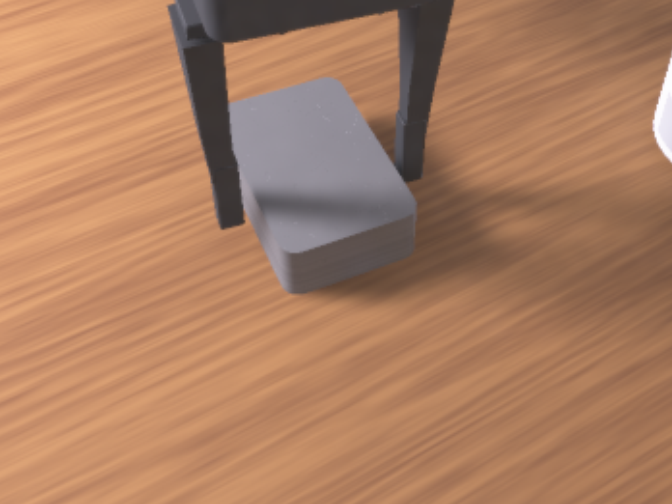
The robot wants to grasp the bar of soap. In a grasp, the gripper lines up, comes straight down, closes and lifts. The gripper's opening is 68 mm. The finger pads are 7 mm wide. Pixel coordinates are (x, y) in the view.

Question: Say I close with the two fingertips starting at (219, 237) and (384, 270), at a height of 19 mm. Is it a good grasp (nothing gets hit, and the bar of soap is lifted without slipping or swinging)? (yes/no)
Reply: no
